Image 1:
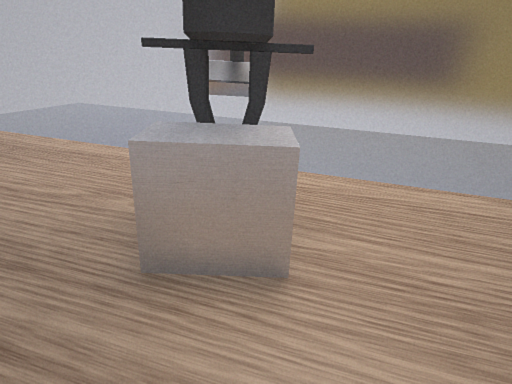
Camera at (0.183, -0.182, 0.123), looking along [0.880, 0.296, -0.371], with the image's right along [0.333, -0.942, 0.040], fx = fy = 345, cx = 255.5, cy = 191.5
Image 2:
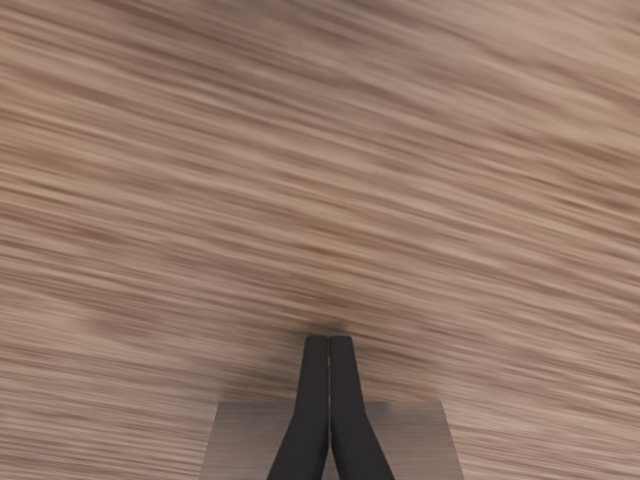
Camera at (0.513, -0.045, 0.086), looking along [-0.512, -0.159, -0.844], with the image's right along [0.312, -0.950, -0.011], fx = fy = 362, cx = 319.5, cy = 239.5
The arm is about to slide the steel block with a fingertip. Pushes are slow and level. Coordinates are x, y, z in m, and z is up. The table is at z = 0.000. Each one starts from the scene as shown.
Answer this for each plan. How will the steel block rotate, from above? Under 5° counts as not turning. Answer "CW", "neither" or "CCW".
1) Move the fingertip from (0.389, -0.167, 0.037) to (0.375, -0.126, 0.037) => neither
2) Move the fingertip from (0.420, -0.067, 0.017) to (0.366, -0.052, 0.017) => CCW
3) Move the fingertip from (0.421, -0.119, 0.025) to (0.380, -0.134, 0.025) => CW
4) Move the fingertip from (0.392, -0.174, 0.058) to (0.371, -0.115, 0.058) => neither
